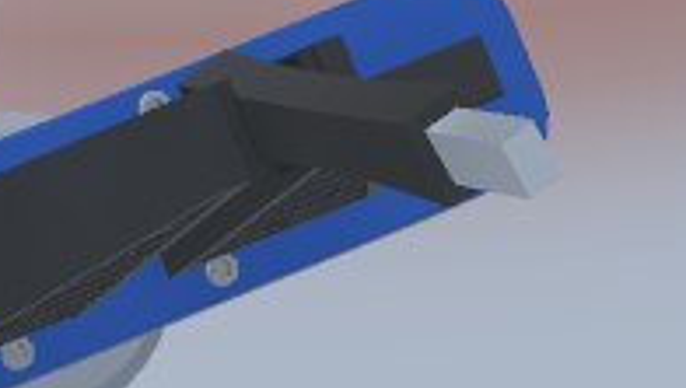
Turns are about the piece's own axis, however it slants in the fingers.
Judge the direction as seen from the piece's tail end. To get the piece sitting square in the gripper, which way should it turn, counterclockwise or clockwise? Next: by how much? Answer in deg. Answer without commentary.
Counterclockwise, 15°

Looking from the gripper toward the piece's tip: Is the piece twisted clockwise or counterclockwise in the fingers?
Clockwise

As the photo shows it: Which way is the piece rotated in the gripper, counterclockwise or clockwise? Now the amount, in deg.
Counterclockwise, 15°

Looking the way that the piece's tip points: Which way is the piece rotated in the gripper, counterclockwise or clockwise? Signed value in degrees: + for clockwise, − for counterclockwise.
15
